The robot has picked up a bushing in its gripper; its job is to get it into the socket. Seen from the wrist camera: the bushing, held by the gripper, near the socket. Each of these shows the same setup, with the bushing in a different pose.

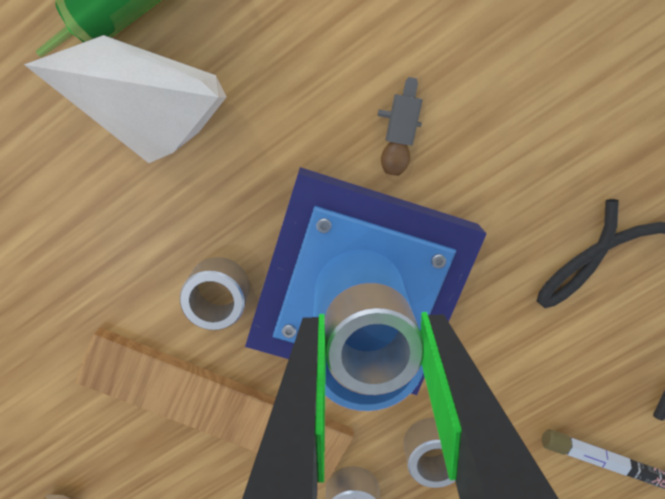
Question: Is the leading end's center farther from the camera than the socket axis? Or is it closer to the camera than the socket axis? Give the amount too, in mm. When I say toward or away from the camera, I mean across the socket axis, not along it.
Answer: 14.7 mm closer
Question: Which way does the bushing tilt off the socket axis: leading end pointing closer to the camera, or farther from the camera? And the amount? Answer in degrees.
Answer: 2° closer
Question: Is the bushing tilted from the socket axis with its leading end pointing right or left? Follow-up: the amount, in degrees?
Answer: 2° left
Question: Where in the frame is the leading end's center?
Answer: (368, 324)
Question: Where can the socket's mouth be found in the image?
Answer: (367, 362)
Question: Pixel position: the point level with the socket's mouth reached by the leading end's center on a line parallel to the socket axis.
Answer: (367, 318)

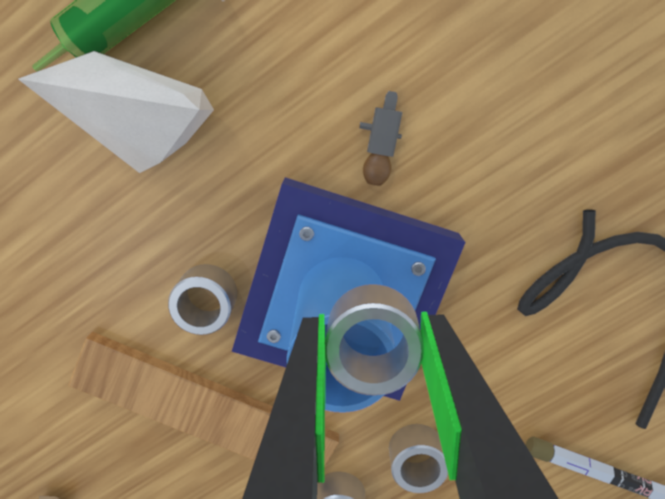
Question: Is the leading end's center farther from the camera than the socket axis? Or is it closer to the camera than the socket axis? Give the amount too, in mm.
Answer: 16.8 mm closer
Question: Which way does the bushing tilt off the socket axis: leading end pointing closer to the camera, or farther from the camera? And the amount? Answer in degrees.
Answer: 3° farther
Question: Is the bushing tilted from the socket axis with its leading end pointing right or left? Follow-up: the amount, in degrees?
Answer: 2° right
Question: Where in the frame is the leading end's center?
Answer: (372, 327)
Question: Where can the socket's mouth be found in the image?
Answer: (341, 365)
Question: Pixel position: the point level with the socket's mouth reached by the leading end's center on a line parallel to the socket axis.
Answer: (371, 314)
